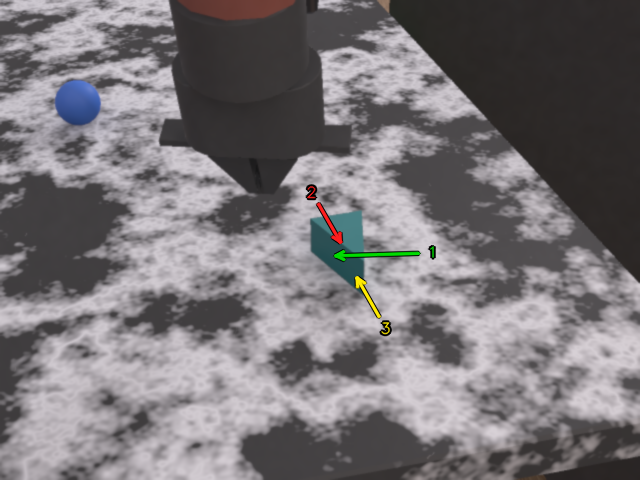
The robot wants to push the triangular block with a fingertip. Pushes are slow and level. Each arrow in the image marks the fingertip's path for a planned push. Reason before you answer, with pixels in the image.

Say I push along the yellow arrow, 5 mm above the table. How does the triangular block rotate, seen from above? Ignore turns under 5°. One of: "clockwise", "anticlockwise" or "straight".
Center of mass: (345, 246)
Path: (379, 316) to (357, 278)
The line of the push goes through the center of mass.
That leaves almost no lever to turn it.
Answer: straight
